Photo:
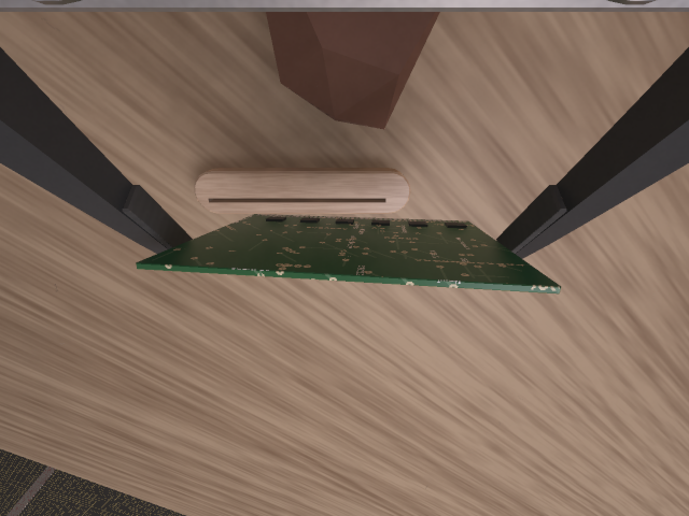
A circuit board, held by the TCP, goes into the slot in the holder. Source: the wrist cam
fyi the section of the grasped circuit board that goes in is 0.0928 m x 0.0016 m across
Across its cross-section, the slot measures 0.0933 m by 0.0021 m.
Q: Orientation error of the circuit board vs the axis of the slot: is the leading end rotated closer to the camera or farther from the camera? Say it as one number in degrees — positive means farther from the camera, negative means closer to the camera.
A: 6
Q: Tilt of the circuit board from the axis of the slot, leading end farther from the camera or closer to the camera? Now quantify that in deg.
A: farther, 6°
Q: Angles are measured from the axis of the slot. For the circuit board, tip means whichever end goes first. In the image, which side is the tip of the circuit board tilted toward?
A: Right
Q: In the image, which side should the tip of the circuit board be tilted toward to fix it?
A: Left
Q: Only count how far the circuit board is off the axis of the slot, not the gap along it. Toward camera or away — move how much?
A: 6.9 mm away from the camera.
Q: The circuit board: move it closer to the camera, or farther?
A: Farther
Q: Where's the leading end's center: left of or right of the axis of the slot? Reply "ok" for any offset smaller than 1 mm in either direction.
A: right
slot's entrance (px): [297, 200]
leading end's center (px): [356, 219]
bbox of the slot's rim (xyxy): [211, 198, 382, 202]
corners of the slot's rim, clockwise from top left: [211, 198], [382, 198], [382, 202], [212, 202]
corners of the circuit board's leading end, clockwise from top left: [259, 214], [462, 220], [461, 224], [259, 217]
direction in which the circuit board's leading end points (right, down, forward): [0.13, -0.32, 0.94]
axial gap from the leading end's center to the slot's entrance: 29.7 mm
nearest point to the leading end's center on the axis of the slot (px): [287, 219]
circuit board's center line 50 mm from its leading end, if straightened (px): [363, 278]
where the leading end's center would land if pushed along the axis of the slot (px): [354, 200]
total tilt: 11°
